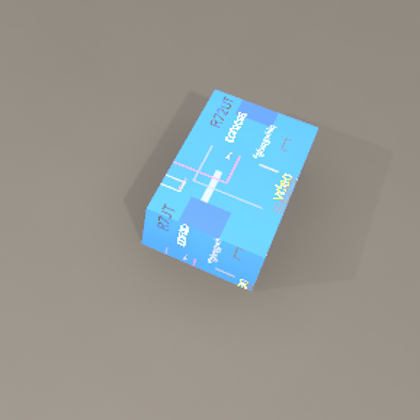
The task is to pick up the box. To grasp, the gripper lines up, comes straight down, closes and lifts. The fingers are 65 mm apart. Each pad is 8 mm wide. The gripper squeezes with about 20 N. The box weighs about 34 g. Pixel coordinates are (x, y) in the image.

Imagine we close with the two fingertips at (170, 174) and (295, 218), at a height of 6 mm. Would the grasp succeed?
Yes.
